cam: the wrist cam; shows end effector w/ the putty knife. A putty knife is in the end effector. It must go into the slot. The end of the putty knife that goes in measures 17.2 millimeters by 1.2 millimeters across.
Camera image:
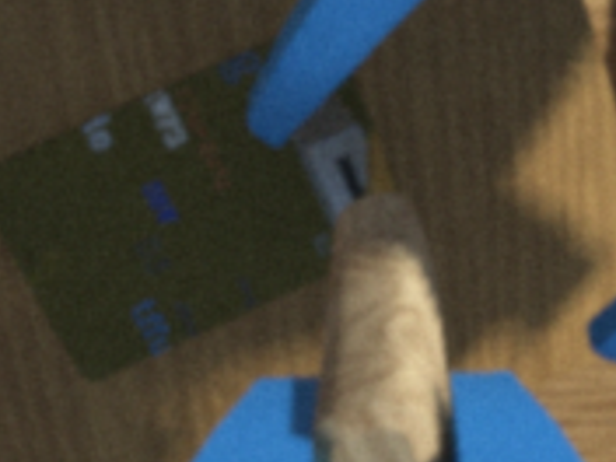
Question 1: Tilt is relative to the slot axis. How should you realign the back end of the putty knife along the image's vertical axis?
Tilt it down

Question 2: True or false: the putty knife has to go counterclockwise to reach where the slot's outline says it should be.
True.

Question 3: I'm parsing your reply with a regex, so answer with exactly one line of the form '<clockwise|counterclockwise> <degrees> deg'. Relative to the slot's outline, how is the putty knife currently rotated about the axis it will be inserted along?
clockwise 4 deg

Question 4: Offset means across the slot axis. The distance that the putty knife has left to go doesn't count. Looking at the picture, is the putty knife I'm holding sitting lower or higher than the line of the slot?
higher

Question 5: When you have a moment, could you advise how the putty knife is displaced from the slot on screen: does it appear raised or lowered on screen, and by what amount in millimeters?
Raised, 6.7 mm

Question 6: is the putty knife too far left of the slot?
no

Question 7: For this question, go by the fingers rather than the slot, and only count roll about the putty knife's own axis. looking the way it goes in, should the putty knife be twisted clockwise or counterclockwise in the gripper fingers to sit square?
clockwise

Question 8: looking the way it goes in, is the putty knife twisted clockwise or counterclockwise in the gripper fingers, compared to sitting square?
counterclockwise

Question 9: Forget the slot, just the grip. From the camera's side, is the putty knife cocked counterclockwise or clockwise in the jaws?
counterclockwise

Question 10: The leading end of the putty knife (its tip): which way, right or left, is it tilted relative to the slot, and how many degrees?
Right, 14°

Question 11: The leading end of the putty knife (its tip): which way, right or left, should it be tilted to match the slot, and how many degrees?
Left, 14°

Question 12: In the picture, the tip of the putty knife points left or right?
right
